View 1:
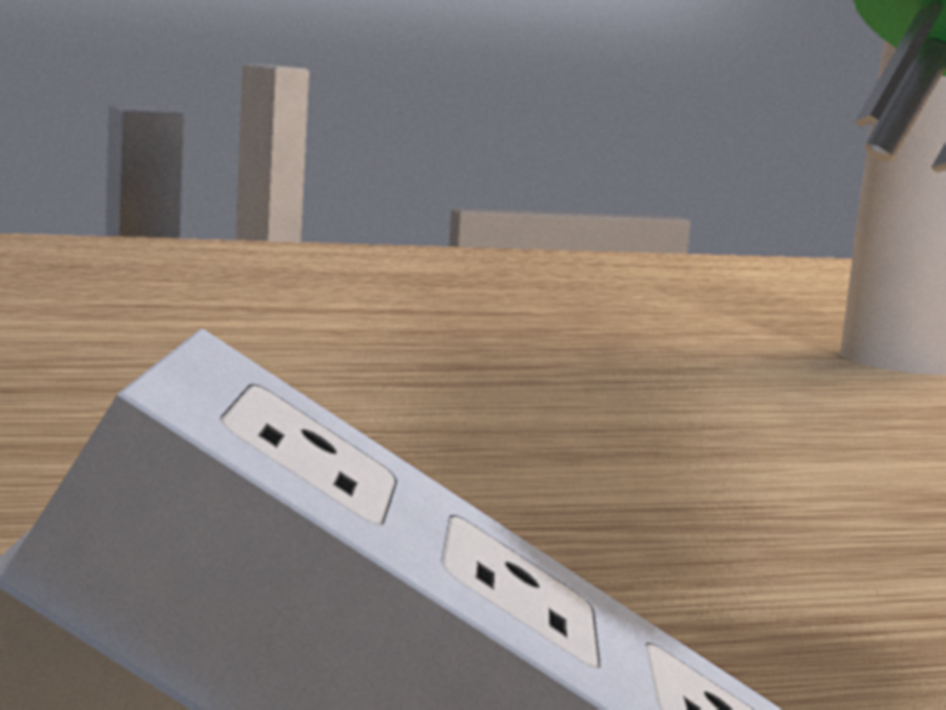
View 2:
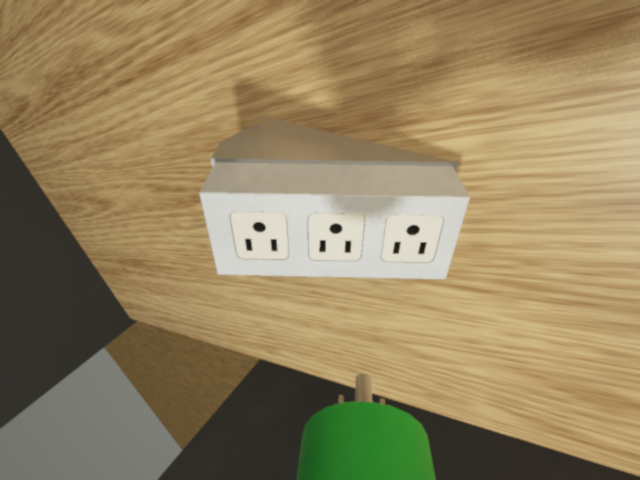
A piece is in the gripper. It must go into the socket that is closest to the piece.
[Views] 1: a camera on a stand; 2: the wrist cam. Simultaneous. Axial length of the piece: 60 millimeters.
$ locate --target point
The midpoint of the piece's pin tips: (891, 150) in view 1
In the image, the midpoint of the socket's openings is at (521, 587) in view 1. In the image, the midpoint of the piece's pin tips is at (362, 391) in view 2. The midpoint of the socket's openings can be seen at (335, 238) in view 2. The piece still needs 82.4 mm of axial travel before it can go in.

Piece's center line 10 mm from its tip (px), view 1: (926, 89)
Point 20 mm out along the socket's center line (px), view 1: (598, 479)
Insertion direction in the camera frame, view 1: [-0.56, 0.81, 0.17]
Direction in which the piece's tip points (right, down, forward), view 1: [-0.50, 0.87, -0.02]
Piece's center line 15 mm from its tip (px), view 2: (362, 435)
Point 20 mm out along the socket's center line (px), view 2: (335, 265)
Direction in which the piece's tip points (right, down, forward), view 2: [0.09, -0.45, 0.89]
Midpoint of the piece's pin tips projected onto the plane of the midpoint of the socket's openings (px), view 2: (351, 232)
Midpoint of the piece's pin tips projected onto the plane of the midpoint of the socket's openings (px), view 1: (563, 606)
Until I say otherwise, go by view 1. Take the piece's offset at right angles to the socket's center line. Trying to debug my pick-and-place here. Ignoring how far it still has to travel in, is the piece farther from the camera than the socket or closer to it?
Farther
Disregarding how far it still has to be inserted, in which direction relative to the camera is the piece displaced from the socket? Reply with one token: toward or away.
away
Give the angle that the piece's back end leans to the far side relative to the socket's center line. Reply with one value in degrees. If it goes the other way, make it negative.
10.3
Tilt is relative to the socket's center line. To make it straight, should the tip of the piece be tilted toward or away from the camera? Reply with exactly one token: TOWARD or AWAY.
AWAY
